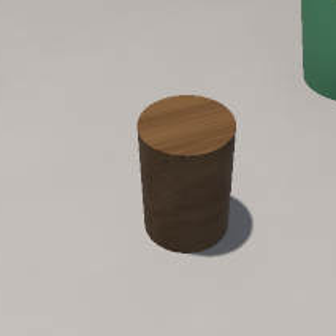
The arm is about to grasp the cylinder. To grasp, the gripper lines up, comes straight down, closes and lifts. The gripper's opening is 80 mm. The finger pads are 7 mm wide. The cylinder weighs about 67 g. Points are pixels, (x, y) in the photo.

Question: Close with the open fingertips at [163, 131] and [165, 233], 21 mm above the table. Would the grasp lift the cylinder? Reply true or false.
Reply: true
